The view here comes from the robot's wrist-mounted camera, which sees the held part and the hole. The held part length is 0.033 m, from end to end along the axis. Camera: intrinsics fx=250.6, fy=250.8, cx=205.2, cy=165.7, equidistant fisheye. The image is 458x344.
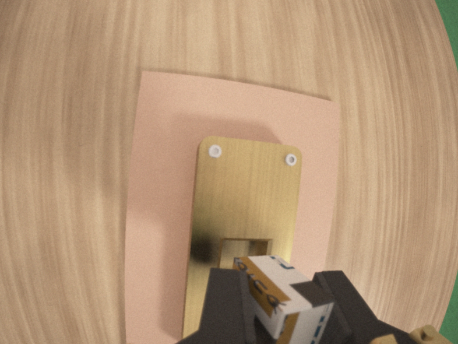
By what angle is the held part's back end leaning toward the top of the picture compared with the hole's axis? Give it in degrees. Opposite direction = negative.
-5

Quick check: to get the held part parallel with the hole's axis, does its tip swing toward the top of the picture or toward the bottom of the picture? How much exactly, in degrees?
5° down

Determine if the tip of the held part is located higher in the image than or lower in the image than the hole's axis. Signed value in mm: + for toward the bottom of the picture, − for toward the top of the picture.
1.6

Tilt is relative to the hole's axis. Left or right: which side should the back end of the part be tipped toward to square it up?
Left

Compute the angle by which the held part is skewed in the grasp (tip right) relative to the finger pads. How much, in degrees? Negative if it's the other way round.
-16

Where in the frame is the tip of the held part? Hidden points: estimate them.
(251, 276)

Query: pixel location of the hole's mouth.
(244, 264)

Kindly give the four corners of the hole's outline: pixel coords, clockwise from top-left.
(223, 241), (269, 242), (262, 284), (218, 285)

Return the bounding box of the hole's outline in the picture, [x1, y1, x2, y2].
[218, 241, 269, 285]

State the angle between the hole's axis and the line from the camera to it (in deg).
27

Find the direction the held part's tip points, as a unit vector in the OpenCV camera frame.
[-0.25, -0.08, 0.96]

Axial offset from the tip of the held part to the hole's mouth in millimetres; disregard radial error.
8.5 mm

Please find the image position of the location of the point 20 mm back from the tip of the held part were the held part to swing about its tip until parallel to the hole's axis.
(272, 303)
